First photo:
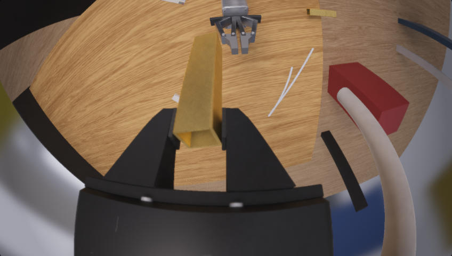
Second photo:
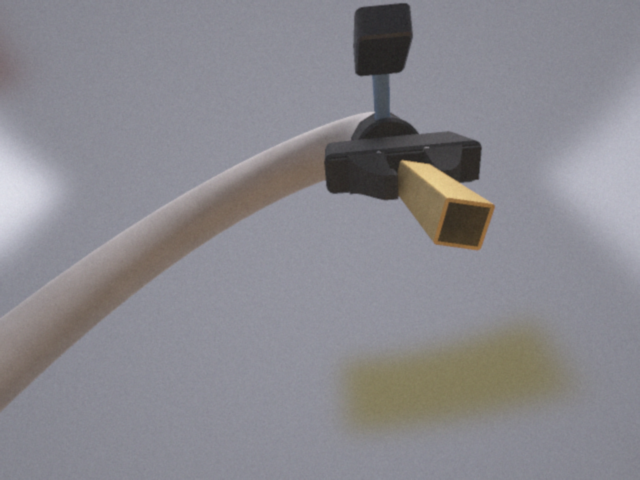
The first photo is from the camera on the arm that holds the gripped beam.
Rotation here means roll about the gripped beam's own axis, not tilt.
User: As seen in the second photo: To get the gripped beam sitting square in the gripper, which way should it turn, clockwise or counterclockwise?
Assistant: counterclockwise
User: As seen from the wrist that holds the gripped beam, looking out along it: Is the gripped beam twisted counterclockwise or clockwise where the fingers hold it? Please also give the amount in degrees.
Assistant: 13° counterclockwise
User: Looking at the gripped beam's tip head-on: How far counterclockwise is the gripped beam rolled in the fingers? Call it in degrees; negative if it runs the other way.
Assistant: -13
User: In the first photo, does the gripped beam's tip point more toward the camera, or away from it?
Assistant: away
